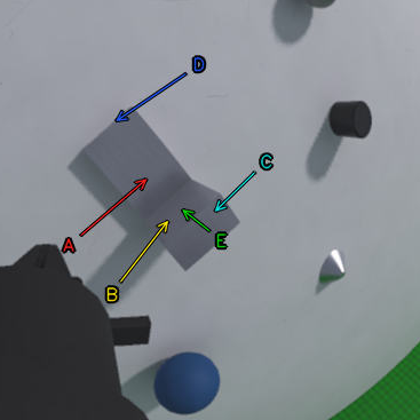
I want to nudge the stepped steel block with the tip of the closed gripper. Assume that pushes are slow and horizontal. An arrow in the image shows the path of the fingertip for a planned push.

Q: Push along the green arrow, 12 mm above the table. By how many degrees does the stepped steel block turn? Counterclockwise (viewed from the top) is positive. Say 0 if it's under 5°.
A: 0
